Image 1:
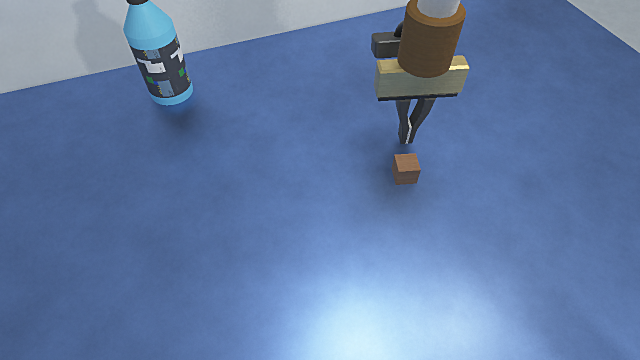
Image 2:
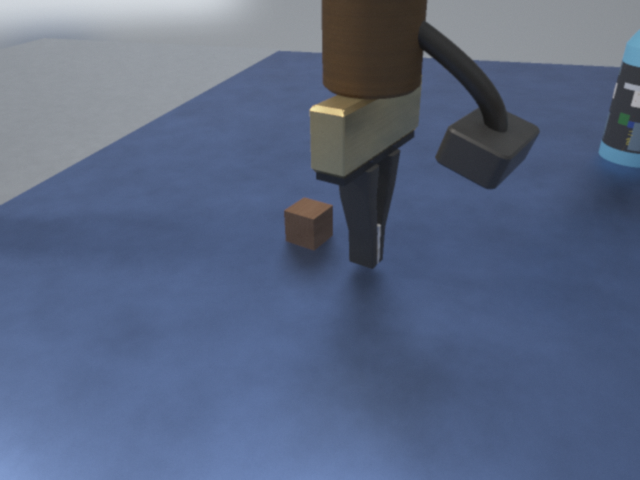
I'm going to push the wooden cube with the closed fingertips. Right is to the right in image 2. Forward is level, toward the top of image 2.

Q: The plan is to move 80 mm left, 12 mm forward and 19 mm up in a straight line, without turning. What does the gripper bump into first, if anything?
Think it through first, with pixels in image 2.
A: Path of the gripper's tip: (366, 260) to (261, 232)
Height above the table: 7 mm to 26 mm
Nothing is in the way.
Answer: Nothing
